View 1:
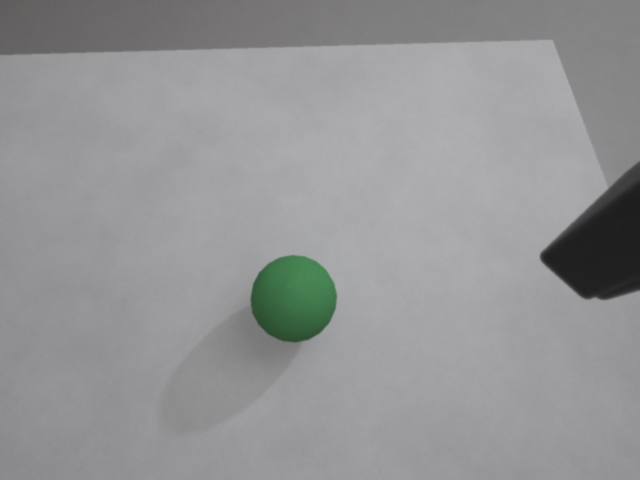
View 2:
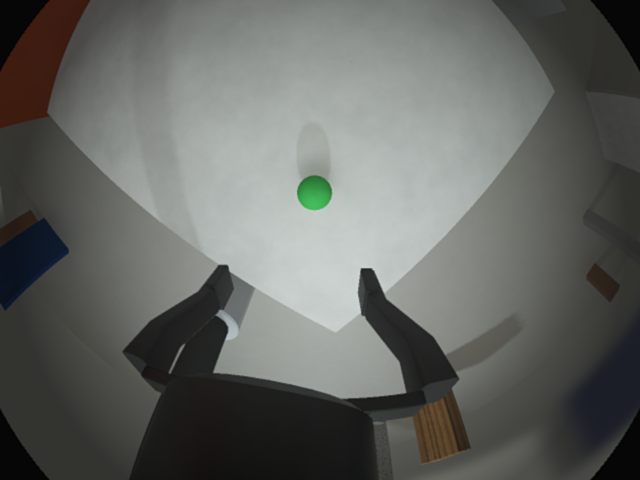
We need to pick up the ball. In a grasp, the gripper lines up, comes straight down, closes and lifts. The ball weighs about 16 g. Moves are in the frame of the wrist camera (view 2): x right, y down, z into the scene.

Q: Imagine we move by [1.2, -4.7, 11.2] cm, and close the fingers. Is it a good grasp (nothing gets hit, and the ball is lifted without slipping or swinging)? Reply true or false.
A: false

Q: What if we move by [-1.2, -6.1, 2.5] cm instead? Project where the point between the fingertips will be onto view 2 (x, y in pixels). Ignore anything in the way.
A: [281, 187]

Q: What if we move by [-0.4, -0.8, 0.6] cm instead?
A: [287, 265]
